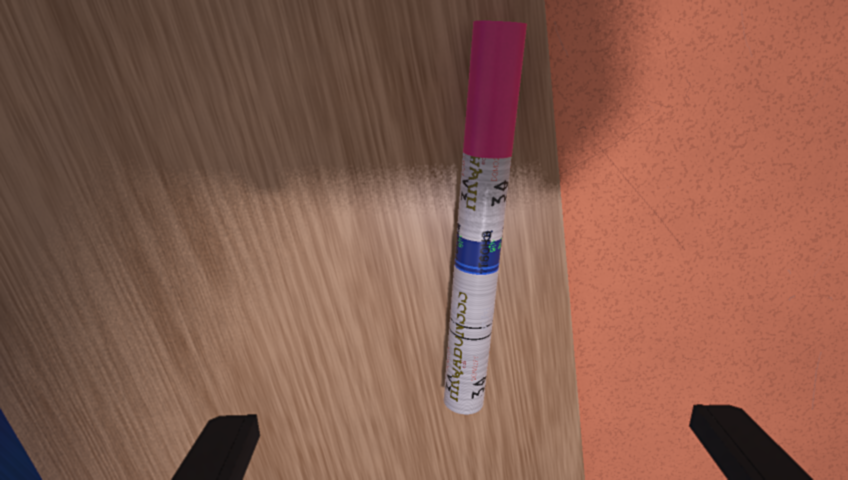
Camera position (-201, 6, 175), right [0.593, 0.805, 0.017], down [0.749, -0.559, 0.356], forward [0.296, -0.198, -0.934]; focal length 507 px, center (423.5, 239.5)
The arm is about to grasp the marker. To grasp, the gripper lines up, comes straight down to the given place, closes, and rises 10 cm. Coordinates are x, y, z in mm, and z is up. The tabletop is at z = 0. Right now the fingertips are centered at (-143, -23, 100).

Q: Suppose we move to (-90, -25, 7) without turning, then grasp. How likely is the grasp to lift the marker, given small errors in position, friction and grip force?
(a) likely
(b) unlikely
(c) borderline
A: a
